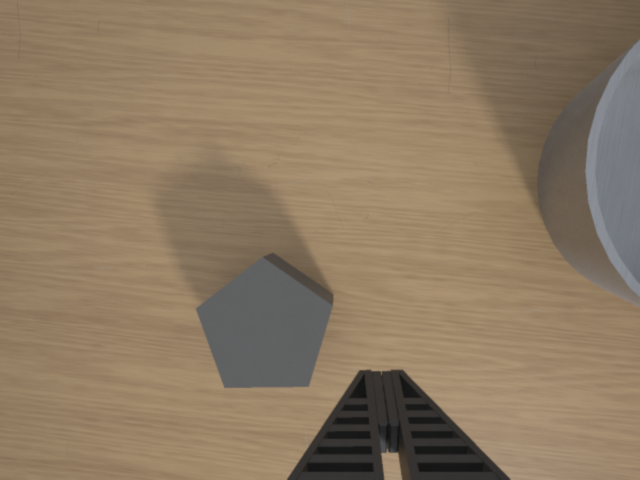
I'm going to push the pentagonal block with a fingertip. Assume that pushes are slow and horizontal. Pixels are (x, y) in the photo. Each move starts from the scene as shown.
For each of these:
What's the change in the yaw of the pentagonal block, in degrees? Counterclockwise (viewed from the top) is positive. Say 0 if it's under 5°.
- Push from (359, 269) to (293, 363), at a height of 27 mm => -50
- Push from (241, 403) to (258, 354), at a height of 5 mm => 0
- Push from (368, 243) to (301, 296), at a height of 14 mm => 0
